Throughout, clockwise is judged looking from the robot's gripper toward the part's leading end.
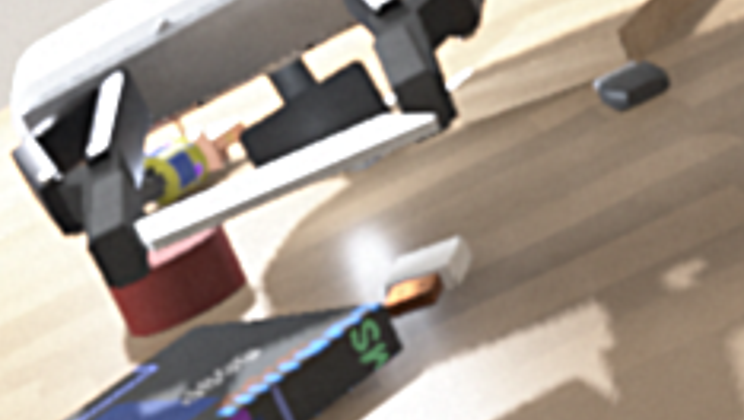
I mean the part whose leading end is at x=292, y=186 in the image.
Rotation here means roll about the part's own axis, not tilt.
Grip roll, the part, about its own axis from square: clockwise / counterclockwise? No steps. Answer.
counterclockwise
